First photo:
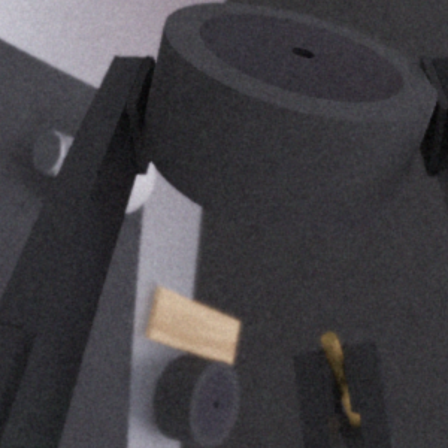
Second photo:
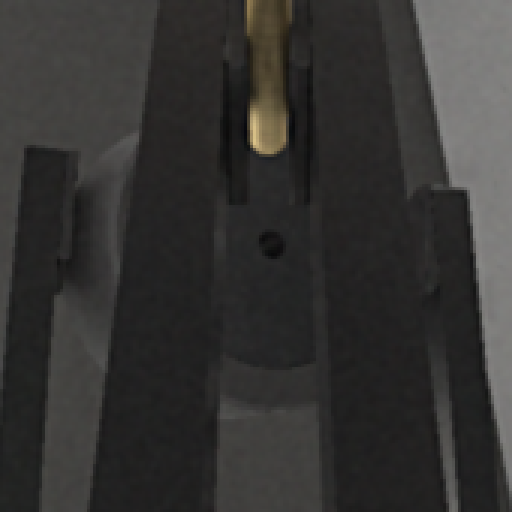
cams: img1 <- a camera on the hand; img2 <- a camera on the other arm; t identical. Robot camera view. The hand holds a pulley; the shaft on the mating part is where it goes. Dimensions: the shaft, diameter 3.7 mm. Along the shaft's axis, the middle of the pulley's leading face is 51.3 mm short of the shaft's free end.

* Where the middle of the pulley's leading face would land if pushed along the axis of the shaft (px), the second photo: [273, 103]
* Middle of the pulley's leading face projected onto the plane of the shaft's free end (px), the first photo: [326, 326]
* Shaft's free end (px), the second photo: [268, 137]
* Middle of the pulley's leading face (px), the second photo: [272, 244]
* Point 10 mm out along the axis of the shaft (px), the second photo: [268, 170]
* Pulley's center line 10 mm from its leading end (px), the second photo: [240, 255]
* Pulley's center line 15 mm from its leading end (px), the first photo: [293, 87]
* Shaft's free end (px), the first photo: [329, 338]
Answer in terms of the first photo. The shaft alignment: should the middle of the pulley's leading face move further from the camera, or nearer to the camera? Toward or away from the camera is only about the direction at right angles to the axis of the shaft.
Nearer
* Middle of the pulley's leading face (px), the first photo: [272, 157]
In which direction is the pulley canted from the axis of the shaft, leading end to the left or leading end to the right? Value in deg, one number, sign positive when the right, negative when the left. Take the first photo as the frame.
-28.5
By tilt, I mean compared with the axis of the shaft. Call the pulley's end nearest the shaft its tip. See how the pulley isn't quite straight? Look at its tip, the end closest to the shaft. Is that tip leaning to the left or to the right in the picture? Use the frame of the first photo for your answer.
Left
